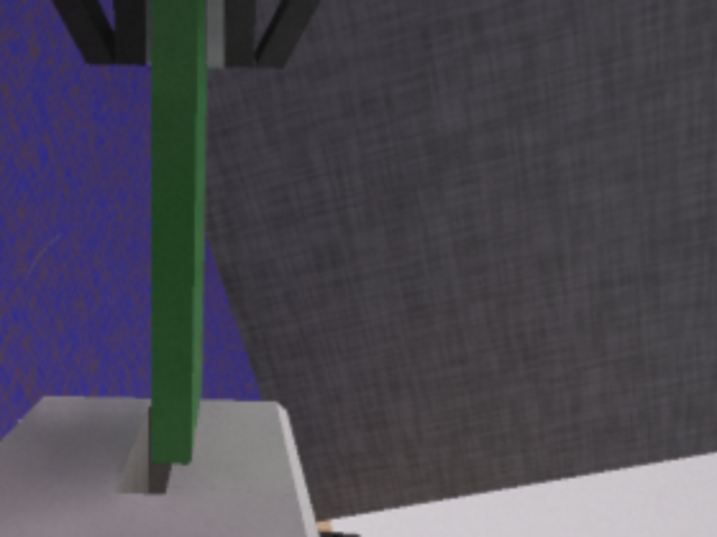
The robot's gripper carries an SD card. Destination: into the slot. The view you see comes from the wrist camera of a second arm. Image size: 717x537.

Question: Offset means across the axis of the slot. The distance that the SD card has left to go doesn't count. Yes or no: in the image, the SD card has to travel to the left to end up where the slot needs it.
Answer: Yes

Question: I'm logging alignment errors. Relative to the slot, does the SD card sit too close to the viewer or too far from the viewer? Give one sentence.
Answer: It sits too far from the viewer.
